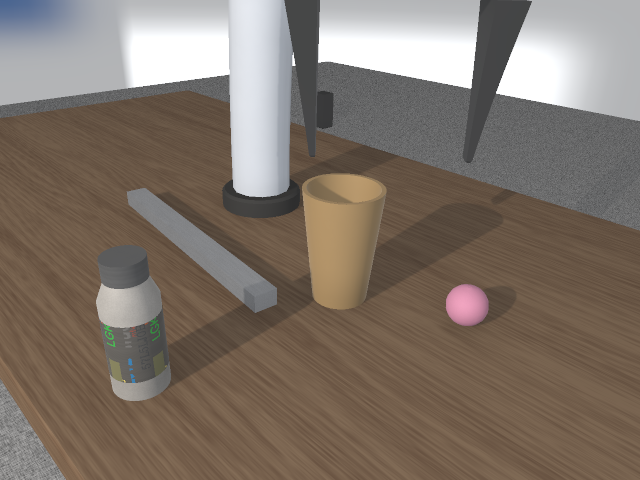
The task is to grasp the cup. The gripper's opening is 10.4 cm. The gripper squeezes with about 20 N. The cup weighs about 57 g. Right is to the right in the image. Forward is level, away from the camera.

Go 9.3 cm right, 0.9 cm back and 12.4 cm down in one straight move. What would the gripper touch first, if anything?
The cup
